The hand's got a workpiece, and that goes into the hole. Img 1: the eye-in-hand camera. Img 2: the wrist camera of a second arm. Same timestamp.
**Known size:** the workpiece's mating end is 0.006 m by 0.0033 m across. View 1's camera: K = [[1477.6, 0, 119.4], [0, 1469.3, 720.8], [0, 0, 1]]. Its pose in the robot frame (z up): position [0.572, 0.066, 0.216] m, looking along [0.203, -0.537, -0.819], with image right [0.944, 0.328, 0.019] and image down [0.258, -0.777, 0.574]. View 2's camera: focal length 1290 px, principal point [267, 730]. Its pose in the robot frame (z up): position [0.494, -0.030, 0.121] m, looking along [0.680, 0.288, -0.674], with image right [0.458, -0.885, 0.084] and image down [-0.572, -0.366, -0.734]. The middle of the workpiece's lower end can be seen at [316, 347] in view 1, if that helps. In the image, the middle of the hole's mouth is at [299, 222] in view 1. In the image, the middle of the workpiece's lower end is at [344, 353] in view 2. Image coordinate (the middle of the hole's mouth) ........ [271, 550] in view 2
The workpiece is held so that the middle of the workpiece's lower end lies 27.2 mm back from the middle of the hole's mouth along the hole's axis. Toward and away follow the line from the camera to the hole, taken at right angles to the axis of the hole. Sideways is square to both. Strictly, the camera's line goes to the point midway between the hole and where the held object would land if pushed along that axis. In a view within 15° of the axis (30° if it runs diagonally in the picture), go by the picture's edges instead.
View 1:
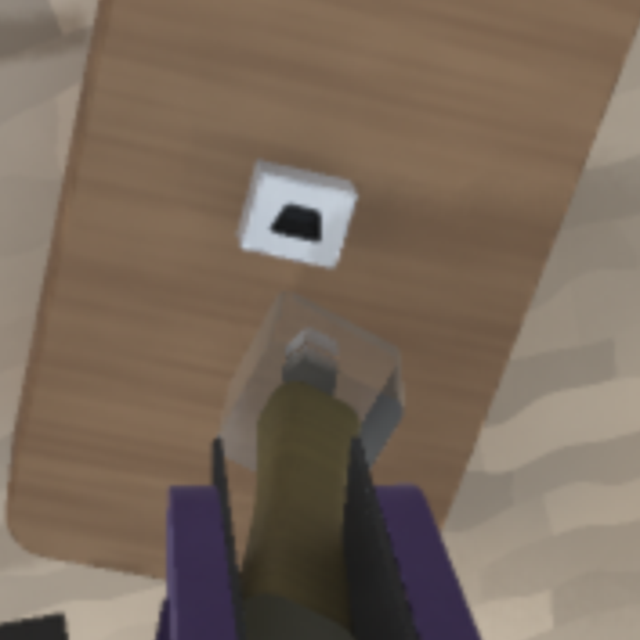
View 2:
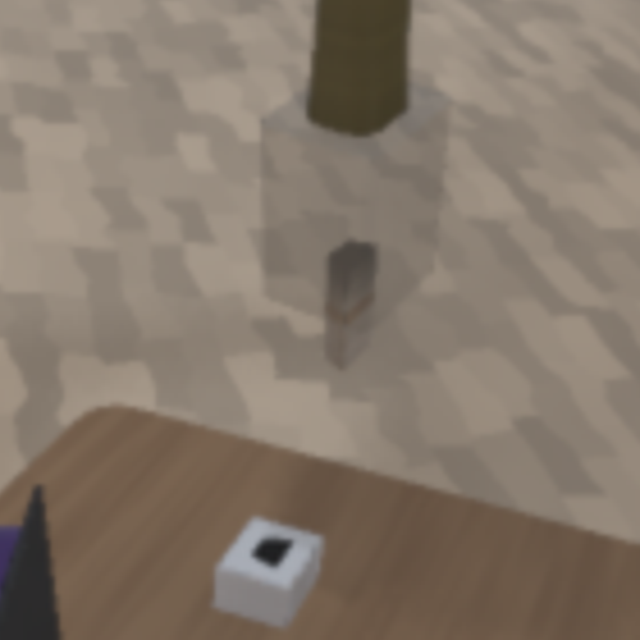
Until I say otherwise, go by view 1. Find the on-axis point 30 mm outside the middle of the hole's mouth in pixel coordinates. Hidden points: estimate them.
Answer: [332, 304]
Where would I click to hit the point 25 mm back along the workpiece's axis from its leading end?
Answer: [308, 424]
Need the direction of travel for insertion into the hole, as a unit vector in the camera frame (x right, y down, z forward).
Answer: [-0.02, -0.57, 0.82]
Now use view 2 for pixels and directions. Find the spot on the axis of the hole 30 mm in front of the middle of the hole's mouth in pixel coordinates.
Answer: [295, 317]
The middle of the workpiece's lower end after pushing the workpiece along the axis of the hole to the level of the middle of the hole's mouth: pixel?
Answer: [316, 561]
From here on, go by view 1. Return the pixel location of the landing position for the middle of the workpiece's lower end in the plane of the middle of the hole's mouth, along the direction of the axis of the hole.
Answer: [288, 268]
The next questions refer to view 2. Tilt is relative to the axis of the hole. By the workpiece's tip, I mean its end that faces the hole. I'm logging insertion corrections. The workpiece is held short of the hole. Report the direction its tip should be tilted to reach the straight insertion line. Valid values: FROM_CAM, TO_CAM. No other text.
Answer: TO_CAM
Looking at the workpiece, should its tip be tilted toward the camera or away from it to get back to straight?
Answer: toward
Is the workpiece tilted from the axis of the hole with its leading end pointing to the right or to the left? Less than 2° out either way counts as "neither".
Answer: right
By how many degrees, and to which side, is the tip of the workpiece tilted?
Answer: 4° to the right
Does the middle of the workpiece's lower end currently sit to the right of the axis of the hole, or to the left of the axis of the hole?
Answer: right
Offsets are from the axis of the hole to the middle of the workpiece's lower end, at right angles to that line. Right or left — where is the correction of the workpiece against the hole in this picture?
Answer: Left
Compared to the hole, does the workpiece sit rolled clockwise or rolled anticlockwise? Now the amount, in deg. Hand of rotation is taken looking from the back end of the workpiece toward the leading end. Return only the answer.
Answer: 12° clockwise
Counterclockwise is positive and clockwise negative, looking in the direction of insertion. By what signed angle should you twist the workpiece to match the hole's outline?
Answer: +12°
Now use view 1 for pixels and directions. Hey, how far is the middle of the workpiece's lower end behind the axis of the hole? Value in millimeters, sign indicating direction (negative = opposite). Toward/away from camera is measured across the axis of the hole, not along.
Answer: 4.9
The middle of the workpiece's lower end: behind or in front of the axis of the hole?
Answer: behind
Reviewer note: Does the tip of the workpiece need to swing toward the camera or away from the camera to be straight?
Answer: The tip needs to swing 7° toward the camera.
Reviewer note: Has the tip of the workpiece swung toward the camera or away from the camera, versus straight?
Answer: The tip has swung 7° away from the camera.
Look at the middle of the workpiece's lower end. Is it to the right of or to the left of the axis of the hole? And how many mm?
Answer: 3.2 mm left
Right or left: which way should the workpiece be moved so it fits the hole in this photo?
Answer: right
